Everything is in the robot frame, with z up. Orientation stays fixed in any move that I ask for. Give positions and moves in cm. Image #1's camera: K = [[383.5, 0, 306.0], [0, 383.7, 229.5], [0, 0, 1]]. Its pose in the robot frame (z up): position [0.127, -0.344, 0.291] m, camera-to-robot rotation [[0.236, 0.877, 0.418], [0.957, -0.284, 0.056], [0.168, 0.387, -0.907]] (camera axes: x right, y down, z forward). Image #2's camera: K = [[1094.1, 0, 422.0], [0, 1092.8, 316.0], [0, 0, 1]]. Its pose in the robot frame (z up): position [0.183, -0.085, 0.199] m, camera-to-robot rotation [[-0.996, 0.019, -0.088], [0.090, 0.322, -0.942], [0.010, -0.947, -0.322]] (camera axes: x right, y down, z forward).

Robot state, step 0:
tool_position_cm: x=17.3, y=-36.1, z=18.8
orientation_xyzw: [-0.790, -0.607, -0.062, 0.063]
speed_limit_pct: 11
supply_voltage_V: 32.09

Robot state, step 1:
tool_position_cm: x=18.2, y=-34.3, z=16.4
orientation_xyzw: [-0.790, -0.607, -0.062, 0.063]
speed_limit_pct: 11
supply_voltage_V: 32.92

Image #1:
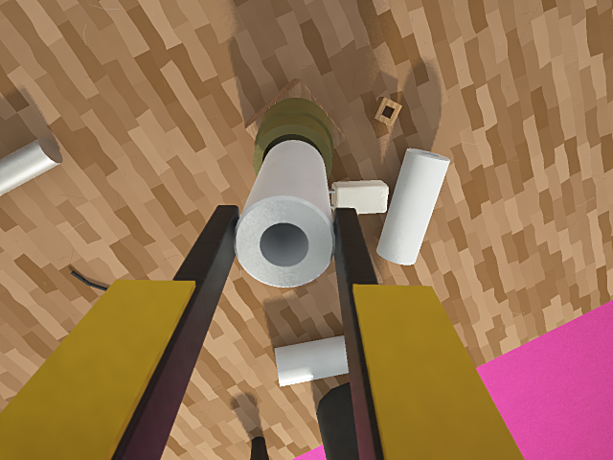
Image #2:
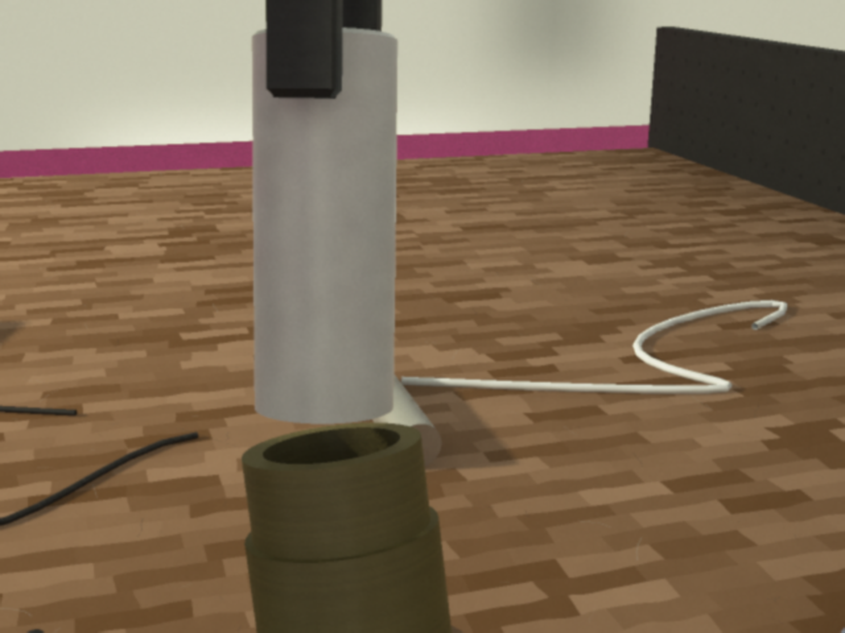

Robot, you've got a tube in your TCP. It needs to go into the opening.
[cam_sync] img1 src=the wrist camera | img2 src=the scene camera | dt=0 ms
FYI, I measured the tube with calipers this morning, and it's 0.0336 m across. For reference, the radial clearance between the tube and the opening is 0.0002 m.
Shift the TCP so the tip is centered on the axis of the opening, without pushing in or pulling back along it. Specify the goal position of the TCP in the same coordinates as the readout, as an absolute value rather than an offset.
x=18.1, y=-34.4, z=16.4
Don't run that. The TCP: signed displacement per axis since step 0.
x=0.9, y=1.8, z=-2.4
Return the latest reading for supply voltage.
32.92 V
